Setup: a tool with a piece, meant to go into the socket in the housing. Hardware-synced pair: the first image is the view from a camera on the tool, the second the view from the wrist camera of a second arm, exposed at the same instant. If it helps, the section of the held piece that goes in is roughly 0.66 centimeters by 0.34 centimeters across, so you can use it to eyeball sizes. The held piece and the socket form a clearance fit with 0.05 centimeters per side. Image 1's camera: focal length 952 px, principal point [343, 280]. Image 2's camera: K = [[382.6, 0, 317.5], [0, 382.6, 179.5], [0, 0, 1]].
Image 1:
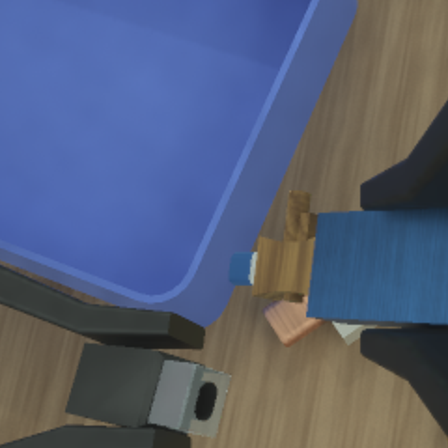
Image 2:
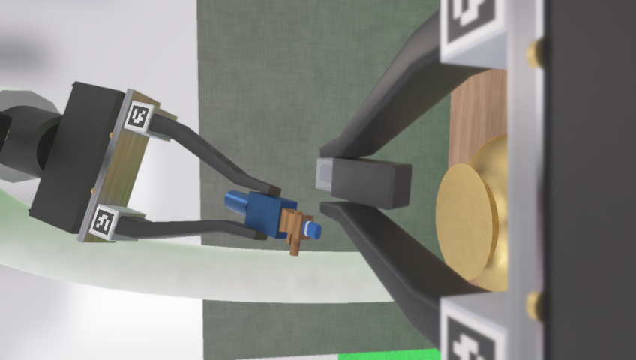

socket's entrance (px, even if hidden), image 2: [323, 172]
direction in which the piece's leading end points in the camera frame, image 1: [-0.75, -0.01, 0.66]

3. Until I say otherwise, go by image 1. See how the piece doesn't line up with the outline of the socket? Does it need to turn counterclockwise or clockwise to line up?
clockwise

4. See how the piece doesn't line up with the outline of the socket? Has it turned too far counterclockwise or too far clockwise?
counterclockwise

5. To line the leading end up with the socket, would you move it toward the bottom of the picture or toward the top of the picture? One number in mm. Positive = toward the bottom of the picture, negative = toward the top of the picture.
+26

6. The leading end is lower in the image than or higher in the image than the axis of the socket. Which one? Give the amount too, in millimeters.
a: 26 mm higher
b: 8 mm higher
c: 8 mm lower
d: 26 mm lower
a
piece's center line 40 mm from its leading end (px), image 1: [399, 269]
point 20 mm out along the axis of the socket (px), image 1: [274, 412]

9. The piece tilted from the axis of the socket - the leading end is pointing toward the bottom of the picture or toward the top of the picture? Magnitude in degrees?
0.0 deg

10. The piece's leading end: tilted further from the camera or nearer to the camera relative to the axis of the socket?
nearer

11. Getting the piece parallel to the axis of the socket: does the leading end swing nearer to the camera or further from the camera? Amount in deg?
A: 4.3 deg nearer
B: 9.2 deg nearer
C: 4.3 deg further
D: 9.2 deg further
C
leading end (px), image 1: [235, 268]

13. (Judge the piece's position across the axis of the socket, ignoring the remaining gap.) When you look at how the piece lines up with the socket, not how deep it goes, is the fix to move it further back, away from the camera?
No
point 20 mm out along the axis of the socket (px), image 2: [294, 167]

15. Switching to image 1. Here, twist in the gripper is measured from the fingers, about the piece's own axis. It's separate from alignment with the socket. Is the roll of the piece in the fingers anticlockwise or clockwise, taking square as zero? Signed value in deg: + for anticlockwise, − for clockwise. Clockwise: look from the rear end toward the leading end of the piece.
-9.7
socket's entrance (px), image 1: [206, 401]
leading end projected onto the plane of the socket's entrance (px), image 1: [234, 268]
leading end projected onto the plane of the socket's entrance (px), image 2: [318, 232]
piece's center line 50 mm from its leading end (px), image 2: [261, 210]
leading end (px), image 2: [318, 232]

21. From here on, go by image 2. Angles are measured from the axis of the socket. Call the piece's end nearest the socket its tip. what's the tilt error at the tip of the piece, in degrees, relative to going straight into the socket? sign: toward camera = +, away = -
+4.3°
